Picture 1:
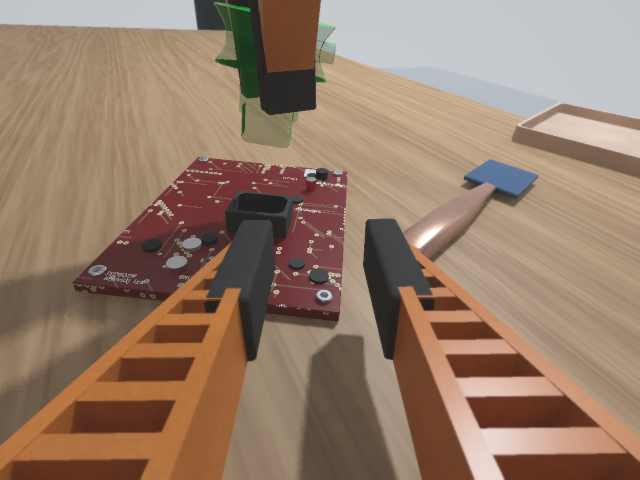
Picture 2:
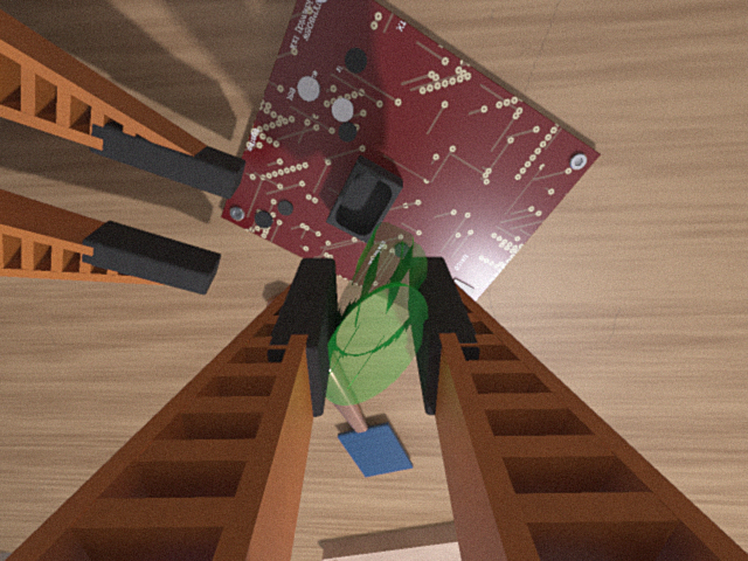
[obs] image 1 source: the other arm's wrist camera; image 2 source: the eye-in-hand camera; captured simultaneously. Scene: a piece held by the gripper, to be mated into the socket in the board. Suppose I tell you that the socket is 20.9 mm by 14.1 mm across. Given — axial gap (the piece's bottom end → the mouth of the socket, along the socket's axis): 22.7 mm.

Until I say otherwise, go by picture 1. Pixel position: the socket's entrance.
(260, 202)
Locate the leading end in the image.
(266, 140)
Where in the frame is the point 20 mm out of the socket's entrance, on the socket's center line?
(258, 156)
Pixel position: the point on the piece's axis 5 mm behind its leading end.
(267, 127)
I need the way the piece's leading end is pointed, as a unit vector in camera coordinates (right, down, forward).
[-0.17, 0.79, 0.59]
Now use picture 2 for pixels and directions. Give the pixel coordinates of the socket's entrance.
(363, 205)
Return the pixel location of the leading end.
(384, 250)
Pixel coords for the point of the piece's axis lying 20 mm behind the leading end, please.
(378, 292)
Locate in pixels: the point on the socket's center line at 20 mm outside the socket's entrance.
(357, 228)
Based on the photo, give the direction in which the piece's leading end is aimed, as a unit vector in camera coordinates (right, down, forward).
[0.11, -0.59, 0.80]
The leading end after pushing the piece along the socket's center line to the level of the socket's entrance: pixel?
(387, 221)
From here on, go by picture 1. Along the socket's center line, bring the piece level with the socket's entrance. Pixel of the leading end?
(268, 191)
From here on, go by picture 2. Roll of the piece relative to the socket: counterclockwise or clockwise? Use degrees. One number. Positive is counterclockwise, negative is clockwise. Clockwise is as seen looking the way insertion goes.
+4
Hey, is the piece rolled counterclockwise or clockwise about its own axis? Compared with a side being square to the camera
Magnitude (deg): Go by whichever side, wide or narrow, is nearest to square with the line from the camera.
18° clockwise
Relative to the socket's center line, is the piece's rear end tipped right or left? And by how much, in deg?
2° left
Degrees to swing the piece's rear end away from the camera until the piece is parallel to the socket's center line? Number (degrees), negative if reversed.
-6
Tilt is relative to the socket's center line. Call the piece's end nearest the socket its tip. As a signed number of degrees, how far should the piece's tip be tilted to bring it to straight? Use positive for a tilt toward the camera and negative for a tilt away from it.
-6°
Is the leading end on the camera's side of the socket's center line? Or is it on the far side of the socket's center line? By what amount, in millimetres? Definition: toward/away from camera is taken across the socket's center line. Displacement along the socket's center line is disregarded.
4 mm to the far side
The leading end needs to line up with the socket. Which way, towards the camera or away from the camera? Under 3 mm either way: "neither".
Towards
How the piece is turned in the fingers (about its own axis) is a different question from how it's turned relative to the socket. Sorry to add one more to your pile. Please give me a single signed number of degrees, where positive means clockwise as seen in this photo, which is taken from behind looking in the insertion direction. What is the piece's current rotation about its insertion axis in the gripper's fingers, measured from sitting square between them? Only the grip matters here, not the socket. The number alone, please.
25
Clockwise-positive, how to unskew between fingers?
-25°
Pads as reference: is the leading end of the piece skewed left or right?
Right
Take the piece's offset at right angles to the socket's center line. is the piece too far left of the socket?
no
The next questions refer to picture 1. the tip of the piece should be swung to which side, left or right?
right
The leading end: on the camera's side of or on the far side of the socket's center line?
Far side
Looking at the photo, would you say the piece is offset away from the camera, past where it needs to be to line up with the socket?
Yes
